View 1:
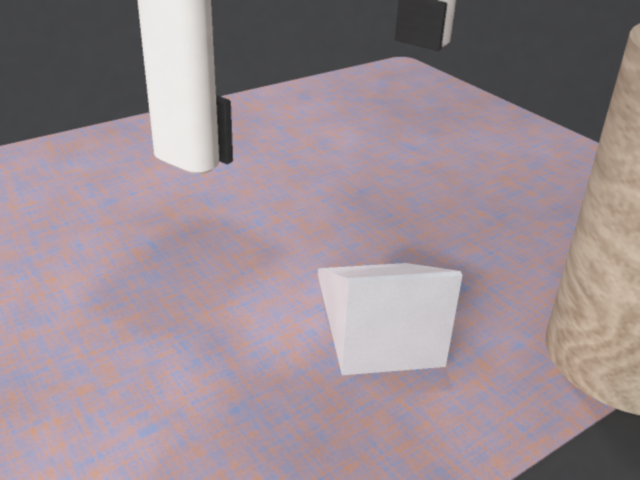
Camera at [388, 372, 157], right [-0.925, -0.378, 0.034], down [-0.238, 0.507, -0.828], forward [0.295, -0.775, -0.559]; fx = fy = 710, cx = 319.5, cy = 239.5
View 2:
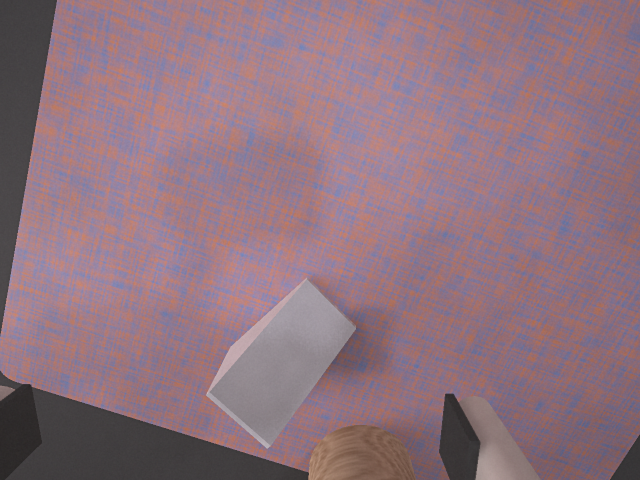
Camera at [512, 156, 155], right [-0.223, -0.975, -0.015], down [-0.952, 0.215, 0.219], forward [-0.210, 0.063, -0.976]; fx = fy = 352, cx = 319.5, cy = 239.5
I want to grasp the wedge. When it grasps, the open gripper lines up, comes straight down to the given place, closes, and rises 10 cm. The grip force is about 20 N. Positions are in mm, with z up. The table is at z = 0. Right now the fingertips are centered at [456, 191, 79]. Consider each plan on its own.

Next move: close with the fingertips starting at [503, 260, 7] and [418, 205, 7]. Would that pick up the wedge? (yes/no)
no

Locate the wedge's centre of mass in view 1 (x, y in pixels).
[384, 302]

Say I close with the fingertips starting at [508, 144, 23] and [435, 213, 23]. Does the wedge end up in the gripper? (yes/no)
no
